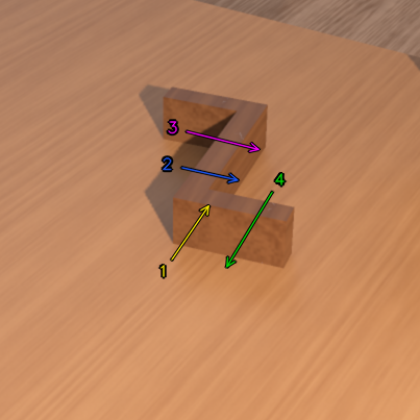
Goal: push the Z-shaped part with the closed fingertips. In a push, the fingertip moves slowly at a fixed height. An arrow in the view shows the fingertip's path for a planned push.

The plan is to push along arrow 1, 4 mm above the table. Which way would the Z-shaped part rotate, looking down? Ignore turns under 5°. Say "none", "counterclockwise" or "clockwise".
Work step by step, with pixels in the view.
The push goes from (171, 259) to (208, 206).
In the view, it goes mostly up.
The center of mass is at (223, 170). Projected to the push's height, it's at (222, 185).
The push's line passes through the center of mass.
Pushing up, through the center of mass, slides it with almost no turn.
Answer: none
